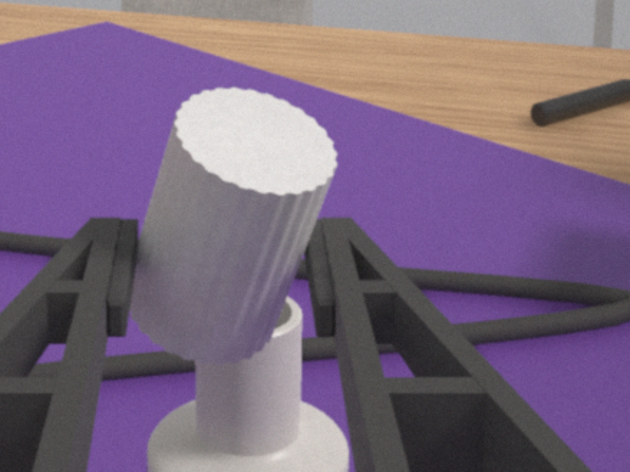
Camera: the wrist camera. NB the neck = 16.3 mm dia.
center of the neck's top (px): (248, 311)
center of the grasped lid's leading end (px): (200, 304)
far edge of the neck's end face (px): (247, 286)
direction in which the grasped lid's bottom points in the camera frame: [-0.25, 0.85, 0.46]
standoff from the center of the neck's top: 7.9 mm
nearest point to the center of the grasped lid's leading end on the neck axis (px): (248, 263)
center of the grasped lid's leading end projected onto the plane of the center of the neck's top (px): (200, 355)
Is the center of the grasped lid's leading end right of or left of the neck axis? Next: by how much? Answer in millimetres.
left, 7.0 mm
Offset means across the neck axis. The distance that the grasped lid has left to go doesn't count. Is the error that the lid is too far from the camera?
No
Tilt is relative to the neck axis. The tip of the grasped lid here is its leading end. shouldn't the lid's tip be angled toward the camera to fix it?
yes
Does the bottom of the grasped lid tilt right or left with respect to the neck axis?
left
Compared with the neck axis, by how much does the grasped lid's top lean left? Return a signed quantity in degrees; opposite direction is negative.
-14.6
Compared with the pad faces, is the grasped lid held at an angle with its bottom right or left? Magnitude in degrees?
left, 14.6 degrees
